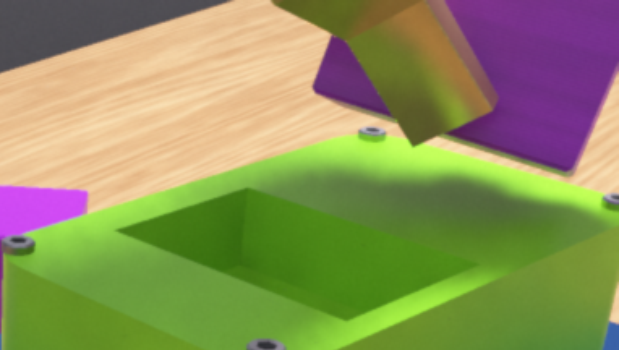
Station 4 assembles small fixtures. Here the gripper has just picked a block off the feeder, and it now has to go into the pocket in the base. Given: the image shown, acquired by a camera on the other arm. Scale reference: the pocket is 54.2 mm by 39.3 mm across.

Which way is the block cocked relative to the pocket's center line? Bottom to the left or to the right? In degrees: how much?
Left, 13°
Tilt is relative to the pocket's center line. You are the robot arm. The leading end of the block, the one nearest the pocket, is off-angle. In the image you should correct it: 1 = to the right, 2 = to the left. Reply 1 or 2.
1
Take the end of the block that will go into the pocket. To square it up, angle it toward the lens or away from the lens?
Away from the lens
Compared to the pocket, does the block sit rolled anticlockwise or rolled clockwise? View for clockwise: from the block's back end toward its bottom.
Anticlockwise
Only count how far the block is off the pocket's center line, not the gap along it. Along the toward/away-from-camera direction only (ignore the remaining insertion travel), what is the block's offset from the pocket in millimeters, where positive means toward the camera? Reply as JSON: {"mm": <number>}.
{"mm": -33}
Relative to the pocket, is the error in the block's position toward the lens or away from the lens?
Away from the lens
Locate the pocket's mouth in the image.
[291, 246]
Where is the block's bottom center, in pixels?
[444, 136]
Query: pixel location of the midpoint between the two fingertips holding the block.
[480, 74]
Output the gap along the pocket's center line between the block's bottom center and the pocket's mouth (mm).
14 mm
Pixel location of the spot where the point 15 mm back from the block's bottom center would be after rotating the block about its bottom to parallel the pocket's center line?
[456, 61]
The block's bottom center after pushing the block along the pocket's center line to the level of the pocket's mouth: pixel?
[433, 202]
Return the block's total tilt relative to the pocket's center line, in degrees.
22°
